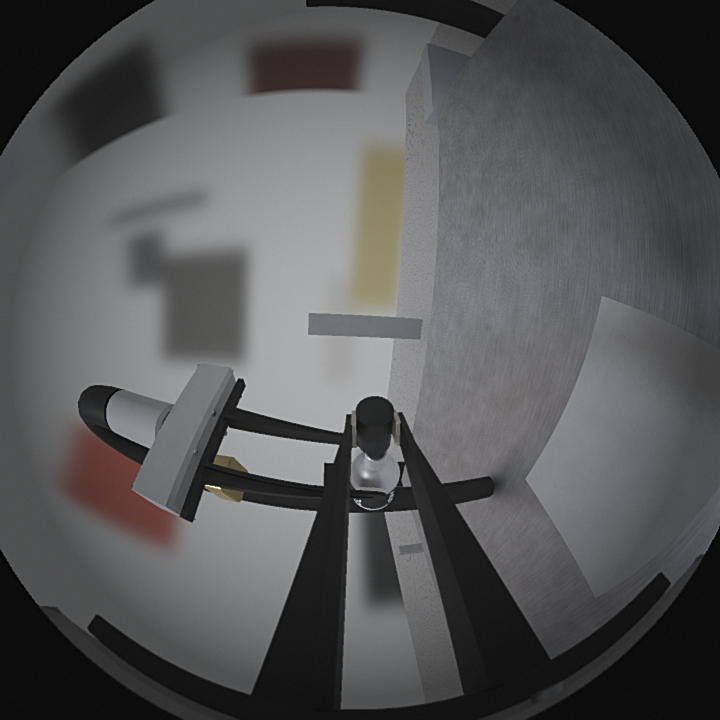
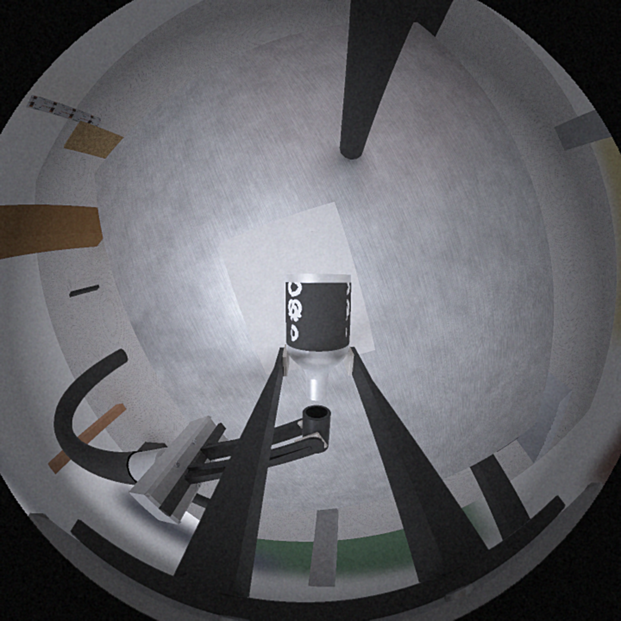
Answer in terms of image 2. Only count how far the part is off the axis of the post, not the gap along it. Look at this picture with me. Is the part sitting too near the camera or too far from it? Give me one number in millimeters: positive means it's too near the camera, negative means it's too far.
+1.5 mm
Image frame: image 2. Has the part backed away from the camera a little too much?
No
